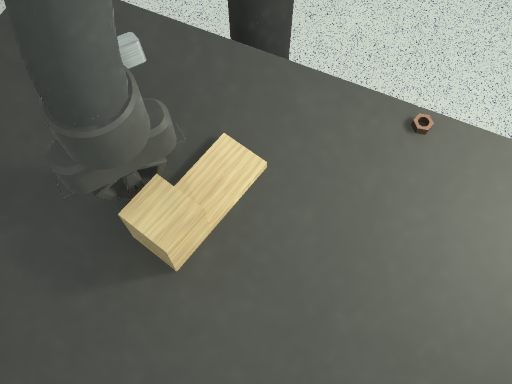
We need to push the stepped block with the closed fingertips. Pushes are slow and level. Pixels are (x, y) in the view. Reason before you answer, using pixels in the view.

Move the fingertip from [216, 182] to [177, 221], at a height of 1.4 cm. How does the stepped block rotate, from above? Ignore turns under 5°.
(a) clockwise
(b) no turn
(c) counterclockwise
Center of mass: [180, 212]
Looking along the push, its line passes 0.1 cm left of the center of mass.
That leaves almost no lever to turn it.
Answer: b
